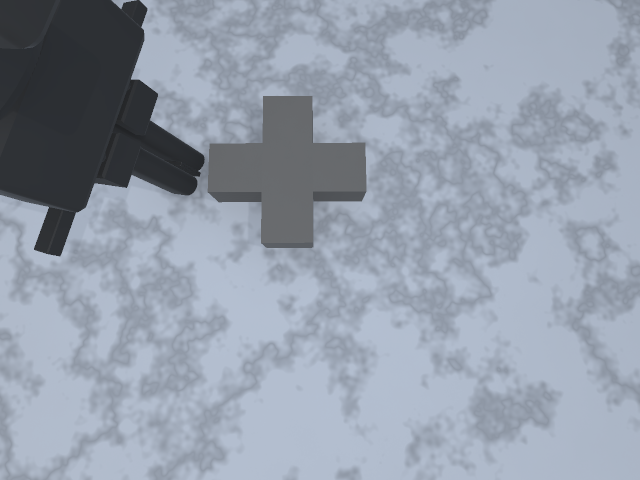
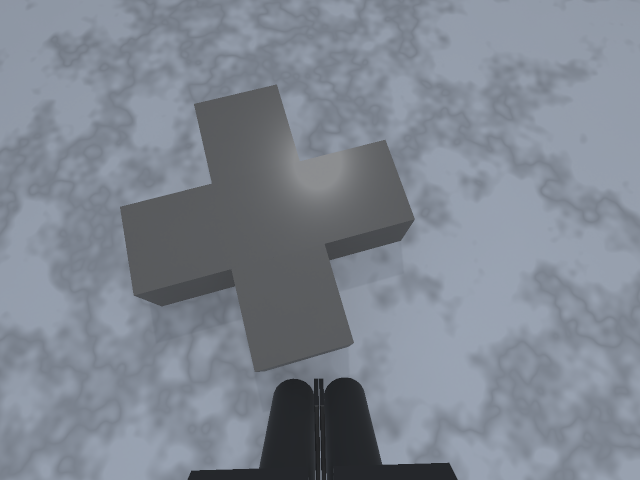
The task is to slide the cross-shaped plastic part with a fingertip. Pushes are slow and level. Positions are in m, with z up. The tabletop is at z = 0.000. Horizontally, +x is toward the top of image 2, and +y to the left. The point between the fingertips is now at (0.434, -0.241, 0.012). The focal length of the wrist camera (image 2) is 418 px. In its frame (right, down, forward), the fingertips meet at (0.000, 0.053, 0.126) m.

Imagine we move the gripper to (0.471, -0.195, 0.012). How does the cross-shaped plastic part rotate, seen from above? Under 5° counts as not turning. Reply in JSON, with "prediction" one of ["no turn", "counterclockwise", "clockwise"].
{"prediction": "clockwise"}

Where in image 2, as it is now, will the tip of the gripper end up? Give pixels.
(179, 290)

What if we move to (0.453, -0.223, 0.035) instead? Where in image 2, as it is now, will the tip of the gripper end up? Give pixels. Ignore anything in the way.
(250, 344)
